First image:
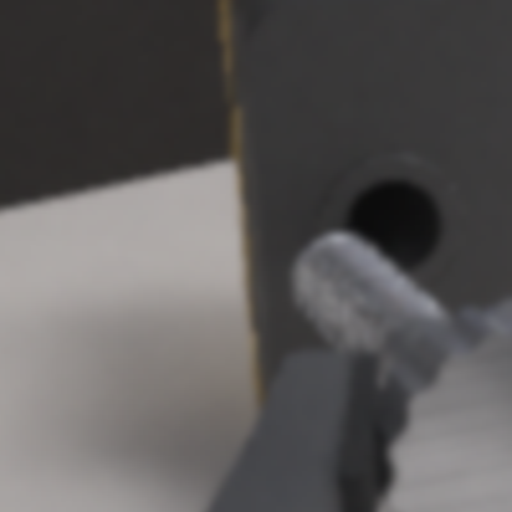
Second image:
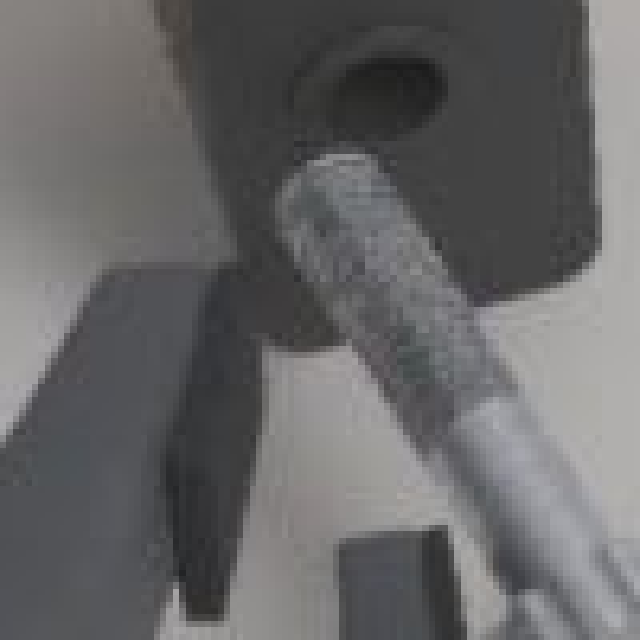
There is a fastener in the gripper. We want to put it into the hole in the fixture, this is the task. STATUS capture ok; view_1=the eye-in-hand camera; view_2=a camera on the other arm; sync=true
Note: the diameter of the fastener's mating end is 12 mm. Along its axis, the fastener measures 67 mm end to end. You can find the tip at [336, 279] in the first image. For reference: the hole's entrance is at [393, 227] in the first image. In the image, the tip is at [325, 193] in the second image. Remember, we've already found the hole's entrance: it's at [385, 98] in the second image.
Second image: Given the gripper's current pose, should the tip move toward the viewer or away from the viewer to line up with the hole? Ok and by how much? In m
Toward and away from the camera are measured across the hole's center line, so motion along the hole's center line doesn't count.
toward, 0.0036 m
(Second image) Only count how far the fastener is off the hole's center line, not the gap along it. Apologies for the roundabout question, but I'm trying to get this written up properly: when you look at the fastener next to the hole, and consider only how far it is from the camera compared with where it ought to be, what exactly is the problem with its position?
It's too far from the camera
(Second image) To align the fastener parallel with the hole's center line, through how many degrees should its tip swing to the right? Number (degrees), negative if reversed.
10
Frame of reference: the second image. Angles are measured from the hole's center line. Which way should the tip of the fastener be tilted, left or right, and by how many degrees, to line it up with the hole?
Right, 10 degrees
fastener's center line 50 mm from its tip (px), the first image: [471, 408]
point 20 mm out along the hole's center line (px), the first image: [415, 272]
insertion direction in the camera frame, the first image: [-0.22, -0.37, 0.91]
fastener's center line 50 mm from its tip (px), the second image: [556, 560]
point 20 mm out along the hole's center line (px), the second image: [440, 247]
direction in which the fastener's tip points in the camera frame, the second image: [-0.49, -0.70, 0.52]
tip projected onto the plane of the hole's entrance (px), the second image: [310, 148]
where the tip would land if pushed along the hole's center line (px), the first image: [331, 265]
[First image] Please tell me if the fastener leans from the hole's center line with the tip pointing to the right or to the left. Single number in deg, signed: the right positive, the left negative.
-10
